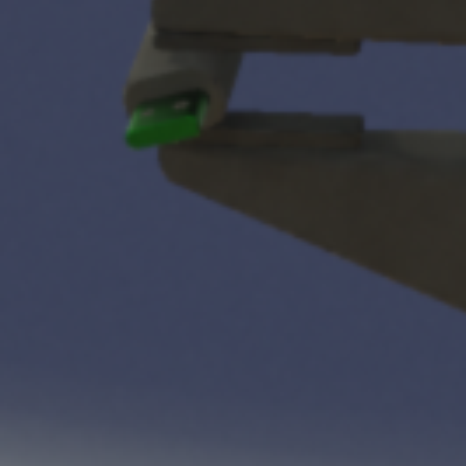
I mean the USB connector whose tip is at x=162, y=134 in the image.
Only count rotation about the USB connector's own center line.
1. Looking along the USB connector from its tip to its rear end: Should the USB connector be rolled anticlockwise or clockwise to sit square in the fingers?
clockwise
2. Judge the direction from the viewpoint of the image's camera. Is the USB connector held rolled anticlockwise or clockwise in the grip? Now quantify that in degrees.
16 deg anticlockwise
